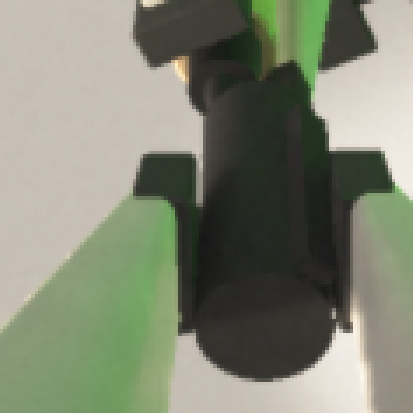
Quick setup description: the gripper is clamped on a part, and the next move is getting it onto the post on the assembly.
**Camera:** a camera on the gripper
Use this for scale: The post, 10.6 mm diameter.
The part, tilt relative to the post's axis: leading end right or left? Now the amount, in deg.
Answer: 0°

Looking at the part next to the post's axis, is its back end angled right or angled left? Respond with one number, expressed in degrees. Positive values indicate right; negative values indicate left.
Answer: 0

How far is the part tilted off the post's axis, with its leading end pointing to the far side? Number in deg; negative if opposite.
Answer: 0
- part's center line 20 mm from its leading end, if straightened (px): [263, 222]
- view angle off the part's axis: 32°

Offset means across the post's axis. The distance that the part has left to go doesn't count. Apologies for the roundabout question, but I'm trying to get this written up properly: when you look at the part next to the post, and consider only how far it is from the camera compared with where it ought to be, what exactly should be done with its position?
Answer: Move it farther from the camera
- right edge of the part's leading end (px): [318, 128]
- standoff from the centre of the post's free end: 0.48 cm
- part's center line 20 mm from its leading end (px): [263, 222]
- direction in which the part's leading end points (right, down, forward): [0.05, -0.49, 0.87]
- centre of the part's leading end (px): [261, 128]
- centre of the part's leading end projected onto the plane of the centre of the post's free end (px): [261, 108]

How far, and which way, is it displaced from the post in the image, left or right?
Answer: 4.8 mm right

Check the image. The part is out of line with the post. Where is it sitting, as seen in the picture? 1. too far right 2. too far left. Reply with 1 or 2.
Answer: 1
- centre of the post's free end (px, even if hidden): [223, 118]
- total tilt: 0°
